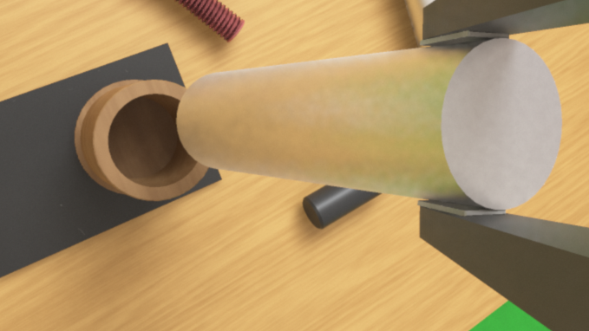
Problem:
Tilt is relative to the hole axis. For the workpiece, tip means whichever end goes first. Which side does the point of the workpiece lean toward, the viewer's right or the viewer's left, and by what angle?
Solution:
The viewer's left, 9°
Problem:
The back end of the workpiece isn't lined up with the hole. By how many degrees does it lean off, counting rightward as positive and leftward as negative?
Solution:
+9°
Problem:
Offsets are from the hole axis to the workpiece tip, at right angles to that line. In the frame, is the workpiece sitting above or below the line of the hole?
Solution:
Above
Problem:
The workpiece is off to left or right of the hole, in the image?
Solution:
Right
